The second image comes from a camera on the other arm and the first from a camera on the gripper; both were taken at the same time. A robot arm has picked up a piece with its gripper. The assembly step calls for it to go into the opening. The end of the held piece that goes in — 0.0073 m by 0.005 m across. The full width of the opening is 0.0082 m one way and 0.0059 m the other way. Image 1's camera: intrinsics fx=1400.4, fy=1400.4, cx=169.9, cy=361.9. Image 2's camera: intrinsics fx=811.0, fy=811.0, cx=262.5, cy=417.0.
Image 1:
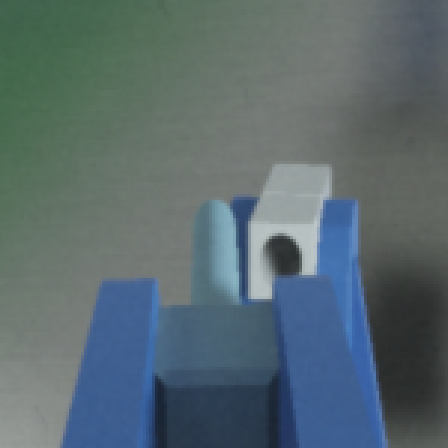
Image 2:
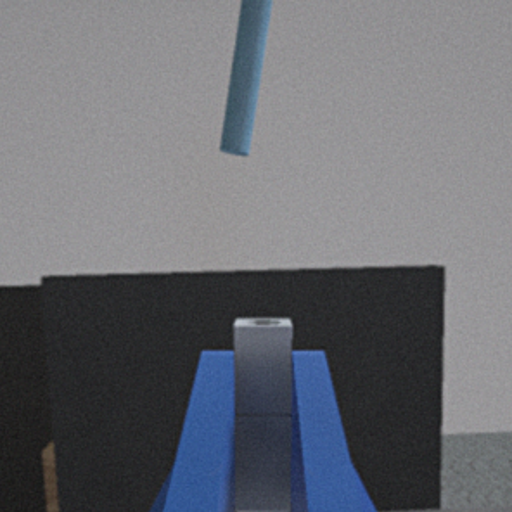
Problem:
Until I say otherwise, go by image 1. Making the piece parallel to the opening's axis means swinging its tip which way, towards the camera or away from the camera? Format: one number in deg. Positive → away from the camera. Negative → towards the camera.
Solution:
-3.6

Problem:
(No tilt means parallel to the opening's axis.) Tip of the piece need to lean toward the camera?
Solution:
Yes
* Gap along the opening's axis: 27 mm

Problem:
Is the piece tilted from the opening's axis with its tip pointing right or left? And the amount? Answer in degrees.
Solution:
8.6 degrees left

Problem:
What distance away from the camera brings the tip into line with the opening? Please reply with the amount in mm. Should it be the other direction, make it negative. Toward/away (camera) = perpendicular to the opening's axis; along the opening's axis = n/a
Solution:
11

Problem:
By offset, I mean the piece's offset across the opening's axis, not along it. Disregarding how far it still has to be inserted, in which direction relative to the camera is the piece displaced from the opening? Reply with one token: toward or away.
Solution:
toward
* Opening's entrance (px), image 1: (280,262)
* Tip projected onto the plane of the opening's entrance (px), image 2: (235,315)
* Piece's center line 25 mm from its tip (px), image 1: (215,307)
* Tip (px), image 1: (214,229)
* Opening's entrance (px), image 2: (263,322)
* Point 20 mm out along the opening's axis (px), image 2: (263,190)

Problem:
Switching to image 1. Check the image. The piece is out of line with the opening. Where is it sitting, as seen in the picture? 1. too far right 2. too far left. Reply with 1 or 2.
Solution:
2

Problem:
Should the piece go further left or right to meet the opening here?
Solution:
right

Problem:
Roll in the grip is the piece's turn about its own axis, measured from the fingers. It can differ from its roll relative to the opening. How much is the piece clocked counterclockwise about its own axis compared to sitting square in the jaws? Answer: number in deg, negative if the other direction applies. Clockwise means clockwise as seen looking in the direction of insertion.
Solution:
0.0
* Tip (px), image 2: (234,152)
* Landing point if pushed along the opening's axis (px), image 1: (245,166)
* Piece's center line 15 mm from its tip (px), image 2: (248,57)

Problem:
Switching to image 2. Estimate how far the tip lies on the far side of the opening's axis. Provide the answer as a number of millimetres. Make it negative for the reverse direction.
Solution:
13
